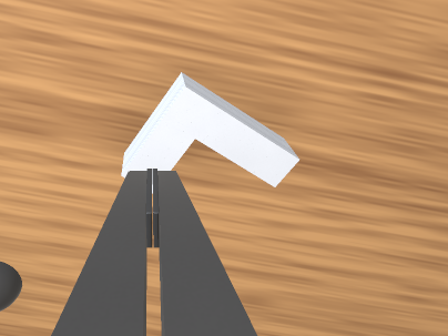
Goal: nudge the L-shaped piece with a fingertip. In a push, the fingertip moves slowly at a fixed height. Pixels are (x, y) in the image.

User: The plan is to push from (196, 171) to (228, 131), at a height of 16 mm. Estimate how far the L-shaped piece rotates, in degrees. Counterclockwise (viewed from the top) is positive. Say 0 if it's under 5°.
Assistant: 22
